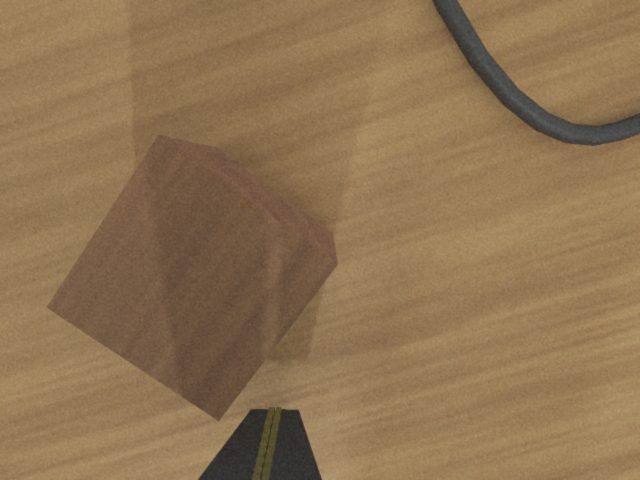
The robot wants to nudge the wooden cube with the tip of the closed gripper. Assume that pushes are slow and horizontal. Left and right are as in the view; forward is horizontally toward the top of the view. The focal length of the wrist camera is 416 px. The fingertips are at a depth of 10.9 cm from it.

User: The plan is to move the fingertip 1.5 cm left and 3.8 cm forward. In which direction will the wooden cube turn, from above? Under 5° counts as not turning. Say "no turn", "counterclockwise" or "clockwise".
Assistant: clockwise

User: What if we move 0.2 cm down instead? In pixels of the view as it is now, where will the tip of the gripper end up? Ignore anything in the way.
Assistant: [277, 430]

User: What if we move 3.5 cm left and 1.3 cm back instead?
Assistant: [144, 479]

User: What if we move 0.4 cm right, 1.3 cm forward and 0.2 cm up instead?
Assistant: [288, 394]
